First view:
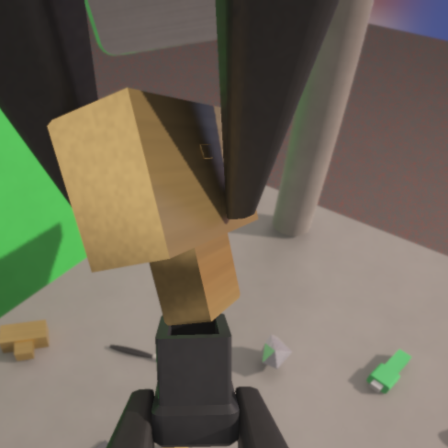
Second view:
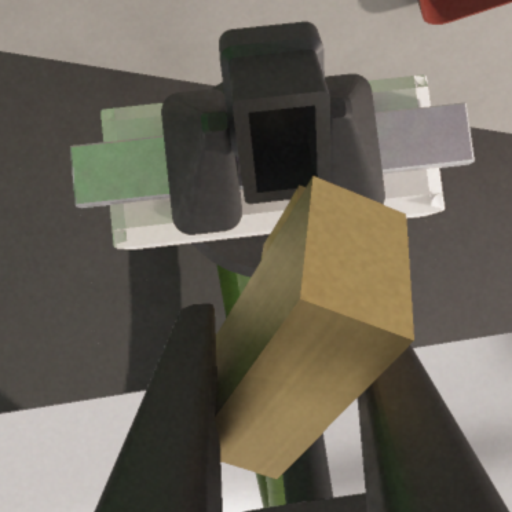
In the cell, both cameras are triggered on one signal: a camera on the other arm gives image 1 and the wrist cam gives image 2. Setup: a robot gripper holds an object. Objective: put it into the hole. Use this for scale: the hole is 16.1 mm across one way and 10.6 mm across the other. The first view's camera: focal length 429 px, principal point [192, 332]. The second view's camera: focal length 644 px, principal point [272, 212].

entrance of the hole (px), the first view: [193, 324]
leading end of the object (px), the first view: [205, 311]
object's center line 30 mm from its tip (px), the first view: [166, 144]
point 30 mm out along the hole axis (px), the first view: [189, 179]
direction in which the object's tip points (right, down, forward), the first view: [0.23, 0.93, 0.28]
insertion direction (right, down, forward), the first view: [0.03, 0.96, 0.27]
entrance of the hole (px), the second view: [284, 151]
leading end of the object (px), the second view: [306, 223]
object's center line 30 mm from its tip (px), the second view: [289, 373]
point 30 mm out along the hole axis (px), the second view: [309, 283]
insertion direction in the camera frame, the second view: [-0.09, -0.64, 0.76]
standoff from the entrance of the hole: 5.6 mm
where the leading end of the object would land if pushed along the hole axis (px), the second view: [301, 202]
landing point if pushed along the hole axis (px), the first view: [205, 339]
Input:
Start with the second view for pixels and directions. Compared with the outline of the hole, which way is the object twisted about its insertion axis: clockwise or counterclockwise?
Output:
It's twisted clockwise.
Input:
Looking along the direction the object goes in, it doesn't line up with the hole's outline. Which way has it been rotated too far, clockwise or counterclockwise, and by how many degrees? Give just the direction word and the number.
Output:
clockwise 27
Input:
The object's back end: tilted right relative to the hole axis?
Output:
no
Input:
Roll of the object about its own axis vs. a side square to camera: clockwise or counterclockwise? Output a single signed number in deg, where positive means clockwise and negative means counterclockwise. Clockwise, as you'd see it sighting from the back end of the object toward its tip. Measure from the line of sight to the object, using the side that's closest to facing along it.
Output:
20
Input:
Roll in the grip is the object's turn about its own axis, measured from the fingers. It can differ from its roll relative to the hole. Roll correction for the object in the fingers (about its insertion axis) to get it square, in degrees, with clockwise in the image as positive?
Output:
-26°
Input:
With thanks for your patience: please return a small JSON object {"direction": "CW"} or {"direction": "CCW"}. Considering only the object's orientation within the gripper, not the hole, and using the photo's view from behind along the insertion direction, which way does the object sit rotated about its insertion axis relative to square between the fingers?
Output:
{"direction": "CW"}
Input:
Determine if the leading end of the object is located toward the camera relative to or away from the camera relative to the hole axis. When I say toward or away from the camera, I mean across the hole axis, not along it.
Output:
away
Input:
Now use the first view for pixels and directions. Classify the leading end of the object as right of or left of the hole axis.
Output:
right
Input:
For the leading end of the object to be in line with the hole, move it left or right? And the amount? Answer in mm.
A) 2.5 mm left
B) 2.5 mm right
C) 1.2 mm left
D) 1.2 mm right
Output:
A
